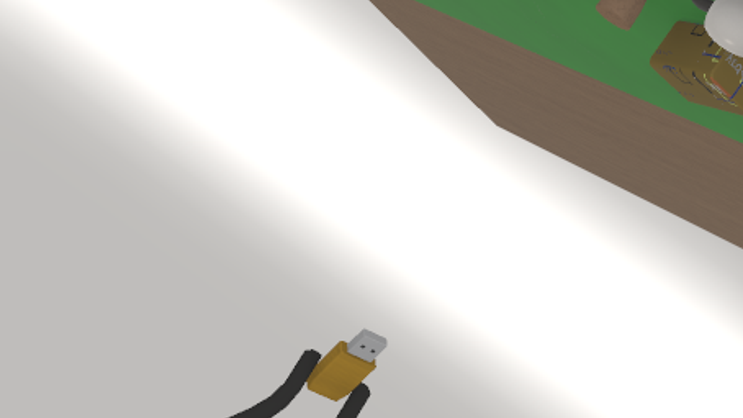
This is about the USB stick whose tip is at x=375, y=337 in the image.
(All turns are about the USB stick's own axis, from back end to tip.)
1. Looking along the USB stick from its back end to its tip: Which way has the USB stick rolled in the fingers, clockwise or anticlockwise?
clockwise
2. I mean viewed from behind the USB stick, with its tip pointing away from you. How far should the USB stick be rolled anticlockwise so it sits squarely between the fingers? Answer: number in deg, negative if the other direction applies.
+22
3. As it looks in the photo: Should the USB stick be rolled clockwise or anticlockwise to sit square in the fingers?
clockwise
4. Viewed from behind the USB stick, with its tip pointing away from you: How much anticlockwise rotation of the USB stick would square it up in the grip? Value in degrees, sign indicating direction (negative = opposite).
+22
